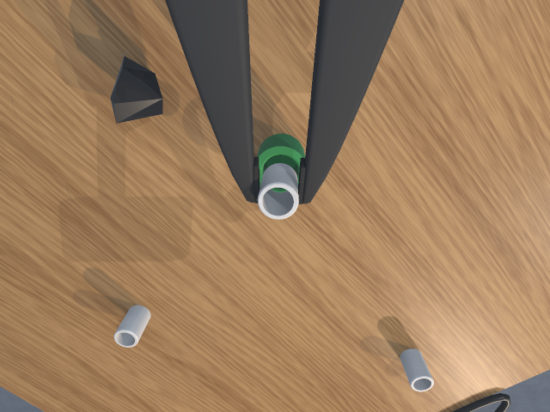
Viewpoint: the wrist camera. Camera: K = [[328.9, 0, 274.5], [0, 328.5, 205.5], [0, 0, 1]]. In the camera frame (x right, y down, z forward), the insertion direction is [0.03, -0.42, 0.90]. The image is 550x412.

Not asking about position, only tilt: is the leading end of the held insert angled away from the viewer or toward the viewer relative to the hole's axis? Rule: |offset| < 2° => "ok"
ok
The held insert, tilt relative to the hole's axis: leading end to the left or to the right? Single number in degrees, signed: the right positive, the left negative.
+1
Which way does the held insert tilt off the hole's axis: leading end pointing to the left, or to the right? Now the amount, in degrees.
right, 1°
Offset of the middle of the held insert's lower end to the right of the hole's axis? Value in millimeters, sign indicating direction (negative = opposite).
-0.2
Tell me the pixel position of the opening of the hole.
x=280, y=172
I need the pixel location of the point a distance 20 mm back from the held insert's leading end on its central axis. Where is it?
x=278, y=197
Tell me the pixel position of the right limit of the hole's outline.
x=298, y=173
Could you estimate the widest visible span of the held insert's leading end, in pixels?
35 px
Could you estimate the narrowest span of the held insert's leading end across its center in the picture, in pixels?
33 px
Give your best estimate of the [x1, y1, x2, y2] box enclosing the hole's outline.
[262, 155, 298, 189]
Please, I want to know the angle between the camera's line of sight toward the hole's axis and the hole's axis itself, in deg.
19°
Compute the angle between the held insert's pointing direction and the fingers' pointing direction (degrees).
70°
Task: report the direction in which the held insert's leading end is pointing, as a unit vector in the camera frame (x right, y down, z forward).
[0.05, -0.43, 0.90]
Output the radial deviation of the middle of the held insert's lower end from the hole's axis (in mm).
1.4 mm
